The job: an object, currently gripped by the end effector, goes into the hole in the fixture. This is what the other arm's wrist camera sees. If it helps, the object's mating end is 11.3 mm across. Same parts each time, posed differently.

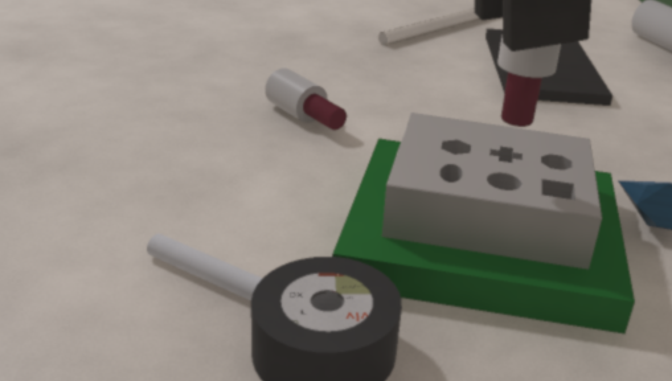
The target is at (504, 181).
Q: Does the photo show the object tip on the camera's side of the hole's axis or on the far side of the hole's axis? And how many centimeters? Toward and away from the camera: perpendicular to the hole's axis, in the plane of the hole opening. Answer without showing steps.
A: Far side, 0.3 cm

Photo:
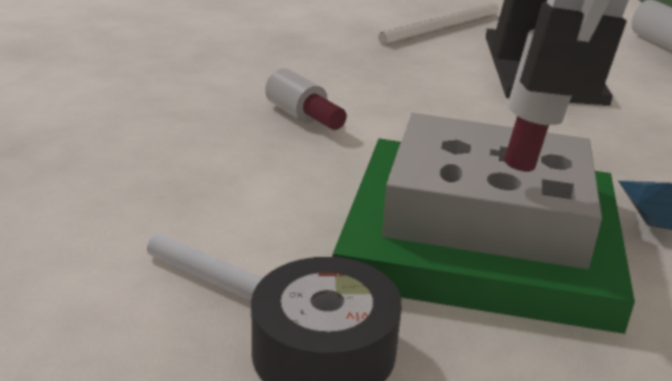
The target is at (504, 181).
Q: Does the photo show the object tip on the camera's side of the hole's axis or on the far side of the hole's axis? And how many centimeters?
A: Camera's side, 0.2 cm

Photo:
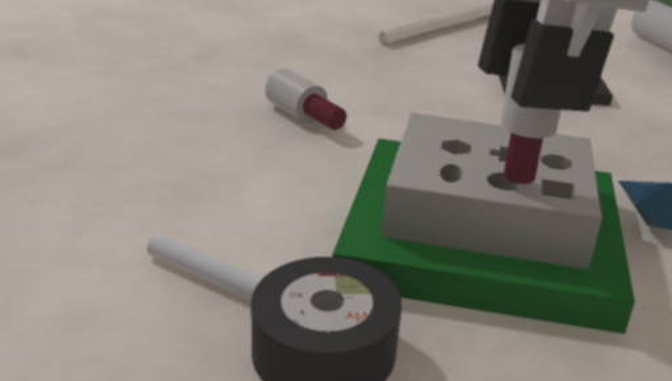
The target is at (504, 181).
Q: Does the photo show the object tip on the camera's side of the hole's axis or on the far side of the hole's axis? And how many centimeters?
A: Camera's side, 0.1 cm

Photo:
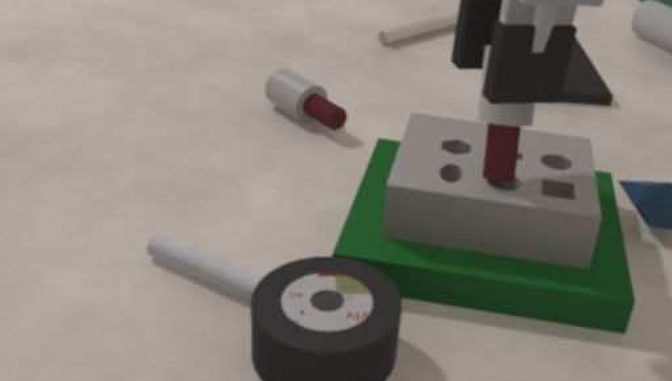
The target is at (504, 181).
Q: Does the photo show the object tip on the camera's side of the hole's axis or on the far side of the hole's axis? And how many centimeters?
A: Camera's side, 0.3 cm

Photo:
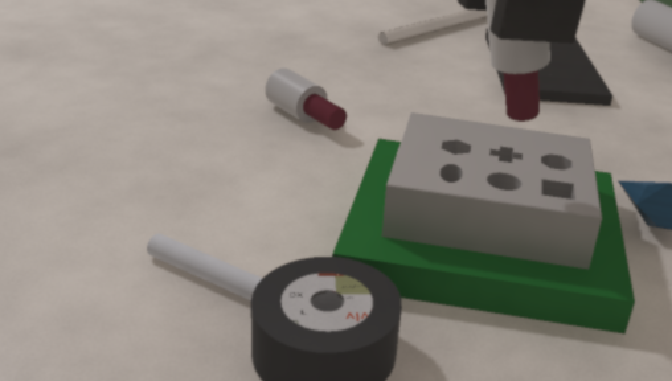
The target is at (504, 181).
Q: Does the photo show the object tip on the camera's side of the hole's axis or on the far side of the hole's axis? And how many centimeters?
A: Far side, 0.1 cm

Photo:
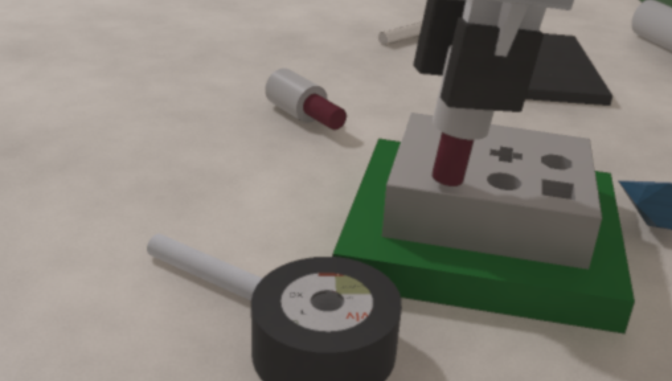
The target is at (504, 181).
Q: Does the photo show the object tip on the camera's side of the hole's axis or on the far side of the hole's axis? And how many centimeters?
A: Camera's side, 0.9 cm
